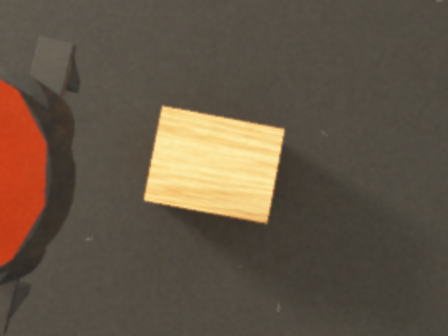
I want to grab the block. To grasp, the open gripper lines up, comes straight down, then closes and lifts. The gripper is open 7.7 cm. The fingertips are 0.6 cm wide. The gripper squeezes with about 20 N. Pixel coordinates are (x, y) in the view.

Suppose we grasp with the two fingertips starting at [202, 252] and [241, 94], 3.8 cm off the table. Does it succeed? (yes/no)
yes
